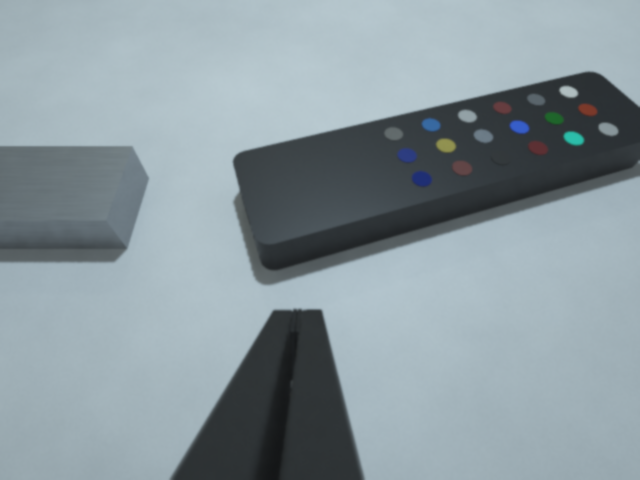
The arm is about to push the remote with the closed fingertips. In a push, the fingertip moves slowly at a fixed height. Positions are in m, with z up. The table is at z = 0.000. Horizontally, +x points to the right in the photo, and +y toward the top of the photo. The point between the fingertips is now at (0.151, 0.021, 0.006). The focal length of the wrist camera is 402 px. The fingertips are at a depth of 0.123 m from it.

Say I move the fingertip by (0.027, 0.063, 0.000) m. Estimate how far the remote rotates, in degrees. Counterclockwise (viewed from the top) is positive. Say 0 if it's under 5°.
-19
